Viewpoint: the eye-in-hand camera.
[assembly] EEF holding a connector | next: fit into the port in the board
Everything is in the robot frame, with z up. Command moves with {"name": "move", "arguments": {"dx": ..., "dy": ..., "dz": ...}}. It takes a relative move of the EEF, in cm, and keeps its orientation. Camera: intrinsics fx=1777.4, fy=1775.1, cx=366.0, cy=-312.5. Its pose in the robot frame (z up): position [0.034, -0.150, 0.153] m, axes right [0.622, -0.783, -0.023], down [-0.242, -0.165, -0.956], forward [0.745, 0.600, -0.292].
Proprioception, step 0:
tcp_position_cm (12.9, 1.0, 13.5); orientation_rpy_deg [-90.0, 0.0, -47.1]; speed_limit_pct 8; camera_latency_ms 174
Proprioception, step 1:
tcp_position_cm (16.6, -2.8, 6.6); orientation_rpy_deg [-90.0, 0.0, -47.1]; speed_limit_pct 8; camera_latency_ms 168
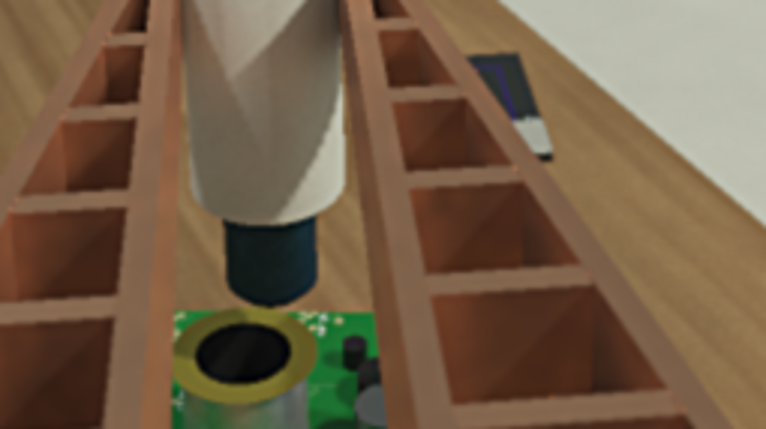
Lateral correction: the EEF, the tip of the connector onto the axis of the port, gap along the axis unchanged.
{"name": "move", "arguments": {"dx": -0.3, "dy": 0.2, "dz": 0.0}}
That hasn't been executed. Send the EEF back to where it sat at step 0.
{"name": "move", "arguments": {"dx": -3.7, "dy": 3.8, "dz": 6.9}}
